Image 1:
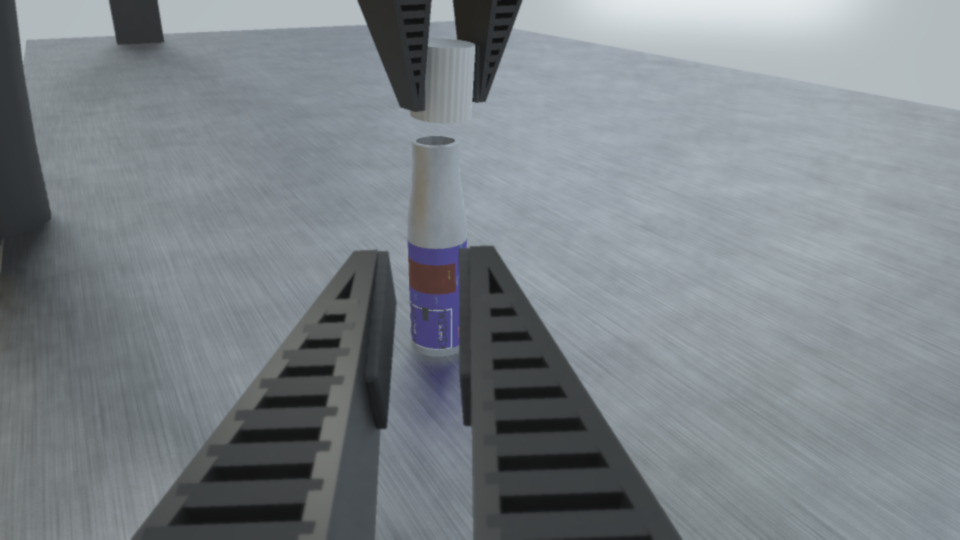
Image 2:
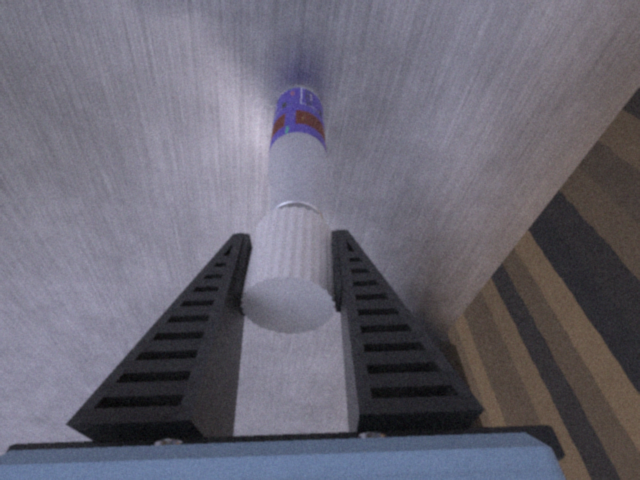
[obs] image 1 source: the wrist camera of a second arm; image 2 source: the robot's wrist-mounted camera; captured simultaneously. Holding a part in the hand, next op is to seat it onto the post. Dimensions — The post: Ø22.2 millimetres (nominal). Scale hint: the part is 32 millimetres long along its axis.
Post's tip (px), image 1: [435, 140]
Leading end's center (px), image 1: [440, 115]
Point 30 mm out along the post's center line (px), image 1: [434, 74]
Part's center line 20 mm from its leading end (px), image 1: [442, 71]
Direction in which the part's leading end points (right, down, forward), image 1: [-0.06, 0.90, 0.42]
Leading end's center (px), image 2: [294, 237]
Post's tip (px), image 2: [296, 223]
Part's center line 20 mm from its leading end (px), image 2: [290, 277]
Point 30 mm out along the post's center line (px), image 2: [294, 282]
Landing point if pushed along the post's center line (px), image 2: [294, 215]
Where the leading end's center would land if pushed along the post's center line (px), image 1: [441, 142]

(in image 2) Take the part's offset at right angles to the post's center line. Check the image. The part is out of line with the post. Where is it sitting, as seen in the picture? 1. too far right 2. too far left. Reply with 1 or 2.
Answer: 2

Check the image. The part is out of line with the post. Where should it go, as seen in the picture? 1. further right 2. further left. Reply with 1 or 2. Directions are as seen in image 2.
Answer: 1

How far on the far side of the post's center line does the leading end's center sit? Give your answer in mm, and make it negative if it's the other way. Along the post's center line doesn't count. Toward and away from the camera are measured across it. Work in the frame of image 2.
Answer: -4
